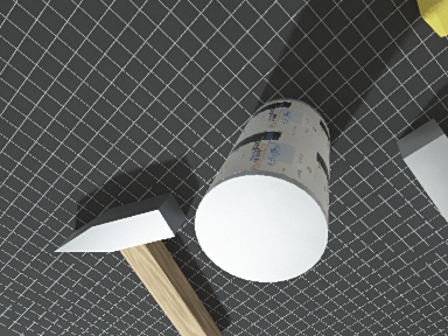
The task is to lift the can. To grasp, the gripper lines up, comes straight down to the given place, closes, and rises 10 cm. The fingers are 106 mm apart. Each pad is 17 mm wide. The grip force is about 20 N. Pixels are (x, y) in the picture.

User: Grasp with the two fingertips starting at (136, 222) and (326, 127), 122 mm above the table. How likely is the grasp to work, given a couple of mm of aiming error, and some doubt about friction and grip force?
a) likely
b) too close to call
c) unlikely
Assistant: c
